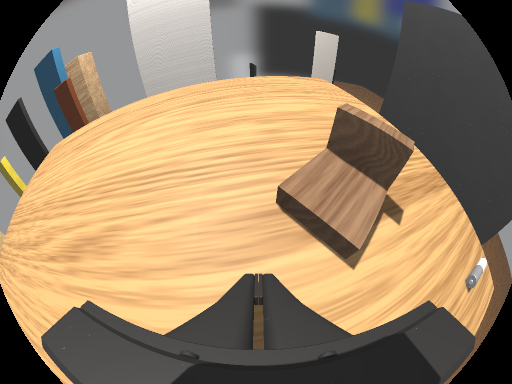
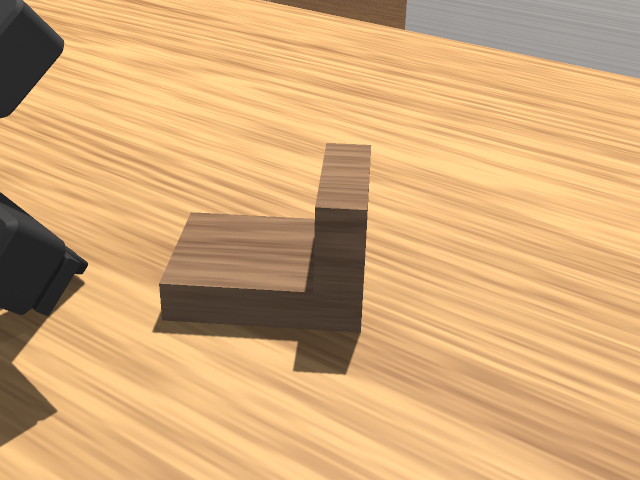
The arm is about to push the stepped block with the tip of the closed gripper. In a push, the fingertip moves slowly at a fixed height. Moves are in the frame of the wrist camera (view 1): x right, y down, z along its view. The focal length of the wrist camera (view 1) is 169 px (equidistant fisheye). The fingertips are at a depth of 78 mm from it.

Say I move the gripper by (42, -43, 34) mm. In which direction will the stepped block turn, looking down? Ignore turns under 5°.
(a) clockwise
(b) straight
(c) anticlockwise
a
